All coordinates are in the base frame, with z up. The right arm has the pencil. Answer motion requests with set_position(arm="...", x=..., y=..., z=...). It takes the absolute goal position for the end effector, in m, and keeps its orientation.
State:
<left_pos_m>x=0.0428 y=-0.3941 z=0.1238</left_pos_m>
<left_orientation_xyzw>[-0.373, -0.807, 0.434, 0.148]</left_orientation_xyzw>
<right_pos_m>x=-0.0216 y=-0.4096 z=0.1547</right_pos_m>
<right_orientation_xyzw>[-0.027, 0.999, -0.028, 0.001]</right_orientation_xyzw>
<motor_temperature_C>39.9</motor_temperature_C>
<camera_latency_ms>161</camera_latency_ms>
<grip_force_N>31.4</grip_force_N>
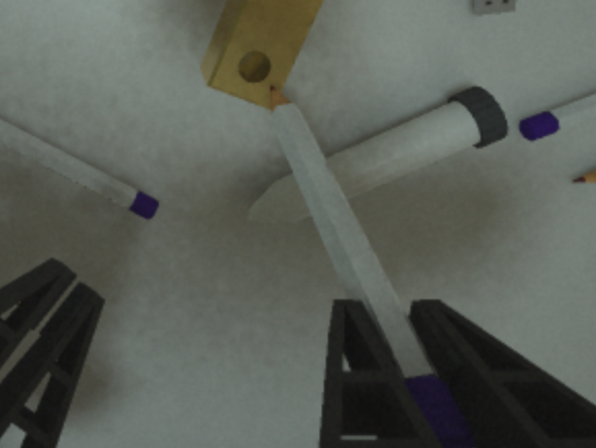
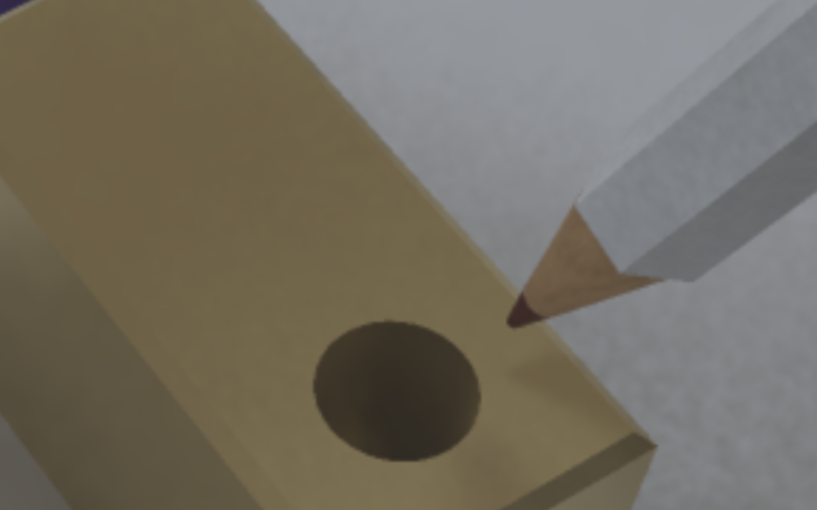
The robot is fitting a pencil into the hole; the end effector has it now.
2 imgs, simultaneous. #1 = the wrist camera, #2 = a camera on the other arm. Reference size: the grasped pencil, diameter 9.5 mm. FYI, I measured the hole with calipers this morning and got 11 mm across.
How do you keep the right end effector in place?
set_position(arm="right", x=-0.0216, y=-0.4096, z=0.1547)
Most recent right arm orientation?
[-0.027, 0.999, -0.028, 0.001]
